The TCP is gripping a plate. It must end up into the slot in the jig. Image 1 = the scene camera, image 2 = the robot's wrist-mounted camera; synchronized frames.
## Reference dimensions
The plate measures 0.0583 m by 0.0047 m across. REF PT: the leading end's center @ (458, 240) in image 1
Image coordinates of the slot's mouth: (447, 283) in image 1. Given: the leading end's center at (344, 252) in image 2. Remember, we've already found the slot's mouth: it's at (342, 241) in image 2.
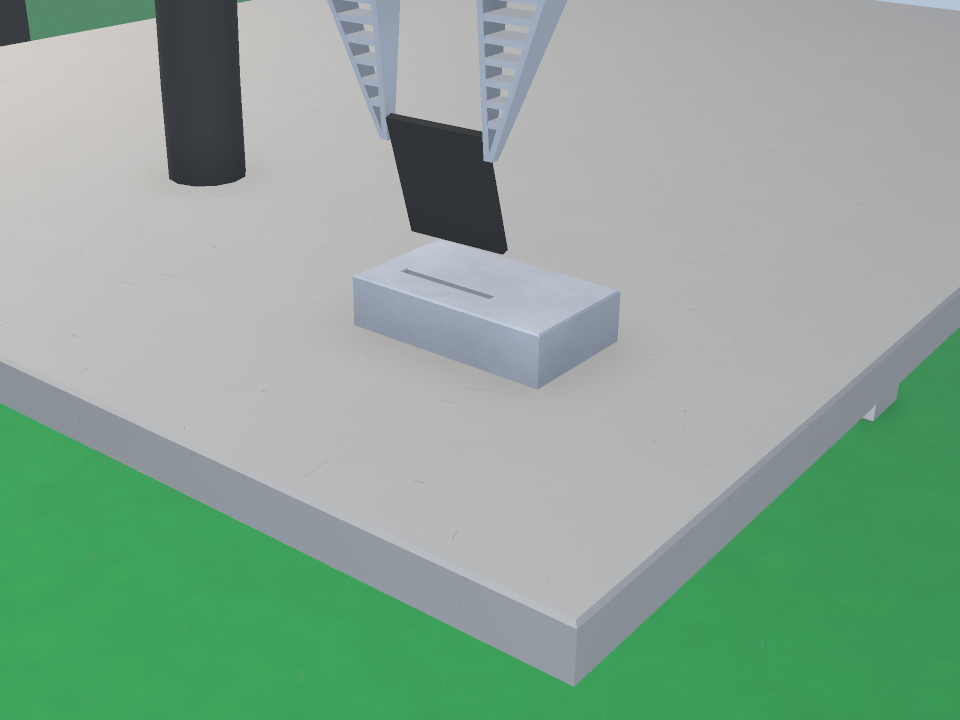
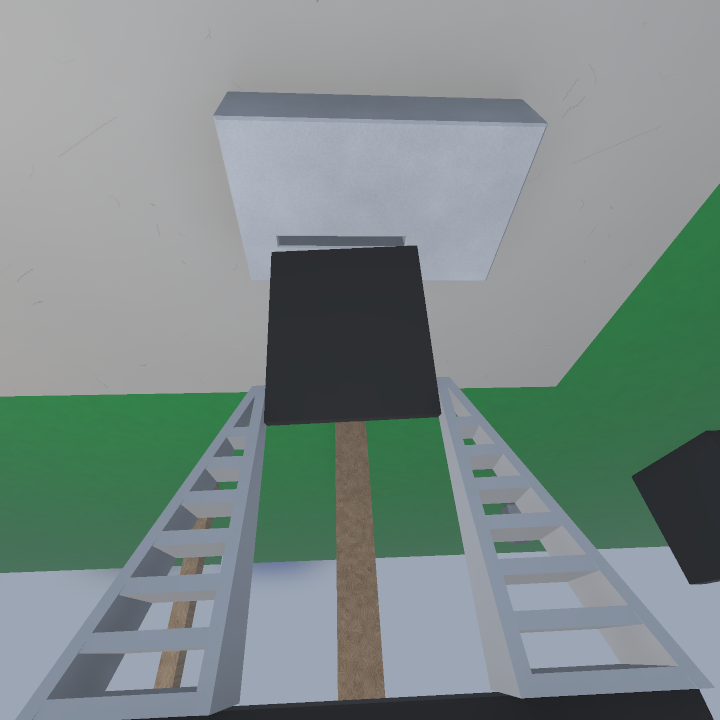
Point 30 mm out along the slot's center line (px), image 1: (447, 228)
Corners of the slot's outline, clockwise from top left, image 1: (401, 271), (408, 268), (495, 295), (489, 298)
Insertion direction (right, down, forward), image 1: [-0.01, 0.90, 0.43]
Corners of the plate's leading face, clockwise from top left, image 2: (271, 251), (417, 244), (415, 252), (273, 259)
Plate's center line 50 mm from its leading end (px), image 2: (350, 367)
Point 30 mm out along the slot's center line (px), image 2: (344, 283)
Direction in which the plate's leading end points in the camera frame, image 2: [-0.05, -0.92, 0.38]
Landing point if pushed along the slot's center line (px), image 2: (343, 224)
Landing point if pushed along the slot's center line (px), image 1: (458, 278)

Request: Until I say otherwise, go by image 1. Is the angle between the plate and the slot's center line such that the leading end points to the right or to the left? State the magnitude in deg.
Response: Right, 10°

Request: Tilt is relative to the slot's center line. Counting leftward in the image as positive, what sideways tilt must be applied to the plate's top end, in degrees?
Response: -10°

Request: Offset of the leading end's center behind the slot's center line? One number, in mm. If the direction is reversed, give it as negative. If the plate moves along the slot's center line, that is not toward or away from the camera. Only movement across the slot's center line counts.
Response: 6.7

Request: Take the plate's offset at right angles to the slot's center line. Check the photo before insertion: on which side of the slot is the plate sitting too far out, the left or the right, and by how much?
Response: The right, 5.8 mm

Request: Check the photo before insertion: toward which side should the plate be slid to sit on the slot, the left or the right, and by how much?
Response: The left, 5.8 mm

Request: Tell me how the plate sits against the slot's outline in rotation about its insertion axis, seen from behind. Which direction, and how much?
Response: Counterclockwise, 3 degrees

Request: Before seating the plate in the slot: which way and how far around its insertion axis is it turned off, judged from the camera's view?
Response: counterclockwise 3°

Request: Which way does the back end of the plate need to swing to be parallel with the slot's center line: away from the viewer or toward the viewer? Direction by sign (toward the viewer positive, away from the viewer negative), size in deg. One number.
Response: -14

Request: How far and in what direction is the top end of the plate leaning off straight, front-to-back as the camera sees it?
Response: 14° toward the camera

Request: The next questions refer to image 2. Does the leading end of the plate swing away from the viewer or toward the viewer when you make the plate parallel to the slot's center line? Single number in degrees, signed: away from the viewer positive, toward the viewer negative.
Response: 17
